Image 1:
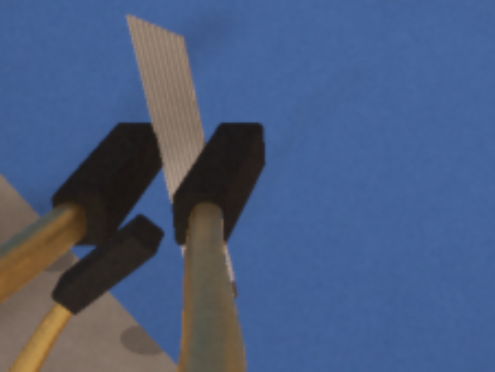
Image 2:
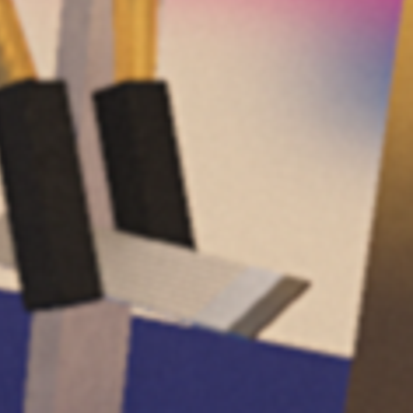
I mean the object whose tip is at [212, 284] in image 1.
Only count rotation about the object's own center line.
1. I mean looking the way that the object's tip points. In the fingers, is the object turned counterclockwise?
no
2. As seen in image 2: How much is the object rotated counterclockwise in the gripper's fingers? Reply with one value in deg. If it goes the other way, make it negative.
+31.2
